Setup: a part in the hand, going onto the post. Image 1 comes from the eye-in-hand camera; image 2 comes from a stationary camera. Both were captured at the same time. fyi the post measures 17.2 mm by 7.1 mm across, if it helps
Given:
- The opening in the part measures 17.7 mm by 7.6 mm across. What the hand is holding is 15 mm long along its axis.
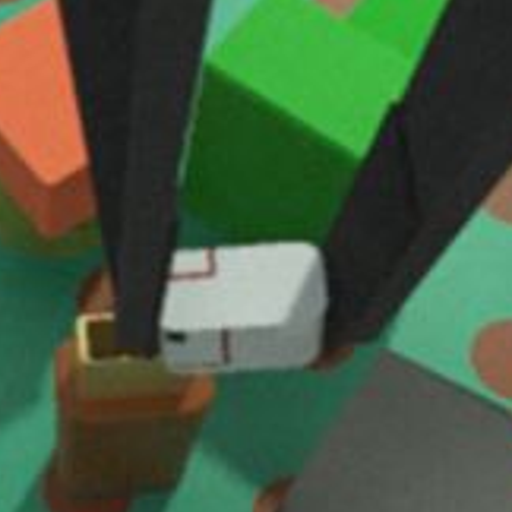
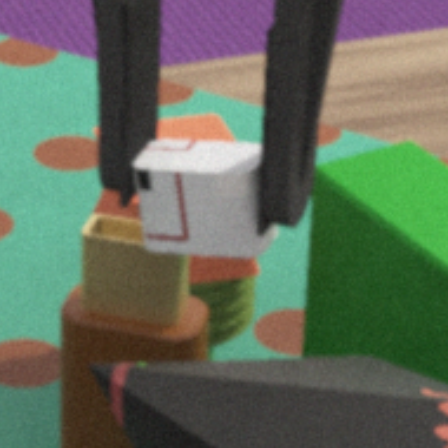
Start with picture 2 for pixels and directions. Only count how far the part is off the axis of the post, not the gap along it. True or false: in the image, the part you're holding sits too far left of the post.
False
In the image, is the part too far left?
No
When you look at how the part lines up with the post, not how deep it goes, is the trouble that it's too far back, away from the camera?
No
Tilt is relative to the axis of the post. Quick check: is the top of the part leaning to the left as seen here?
Yes.
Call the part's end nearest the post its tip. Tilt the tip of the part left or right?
Left
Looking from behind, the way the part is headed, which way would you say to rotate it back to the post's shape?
Counterclockwise.
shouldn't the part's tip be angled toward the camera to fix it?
no
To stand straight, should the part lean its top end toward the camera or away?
toward
